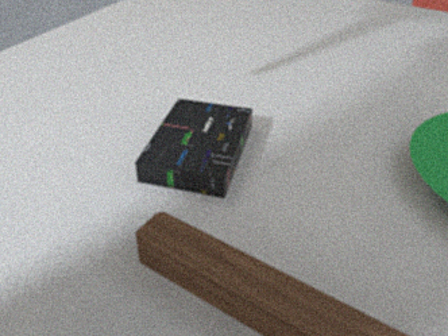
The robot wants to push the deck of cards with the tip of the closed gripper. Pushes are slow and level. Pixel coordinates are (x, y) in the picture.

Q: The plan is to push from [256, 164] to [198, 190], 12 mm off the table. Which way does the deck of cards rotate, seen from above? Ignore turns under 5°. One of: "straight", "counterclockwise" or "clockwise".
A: clockwise
